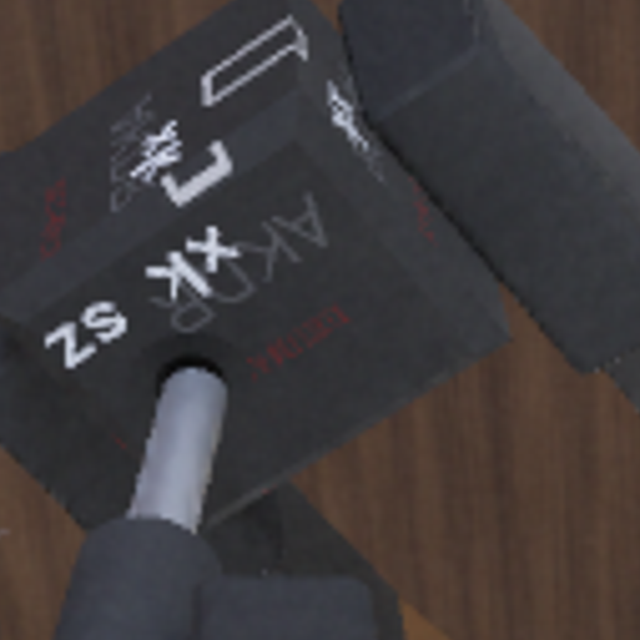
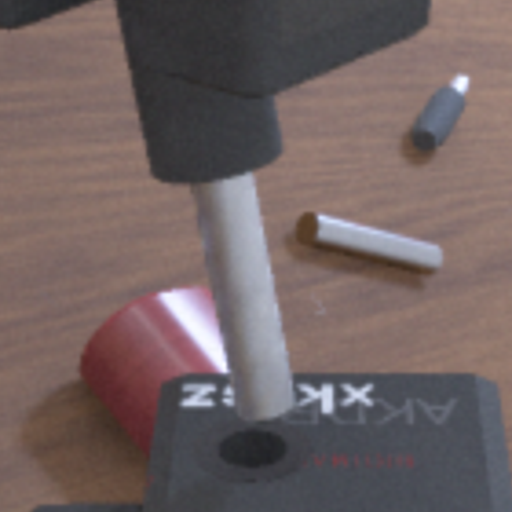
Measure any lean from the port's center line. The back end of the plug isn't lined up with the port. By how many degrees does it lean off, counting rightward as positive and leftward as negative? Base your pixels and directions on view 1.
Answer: -10°

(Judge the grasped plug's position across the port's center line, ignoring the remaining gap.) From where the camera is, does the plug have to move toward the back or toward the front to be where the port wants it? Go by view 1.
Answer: back

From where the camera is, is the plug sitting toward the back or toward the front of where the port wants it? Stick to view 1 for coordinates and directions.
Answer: front
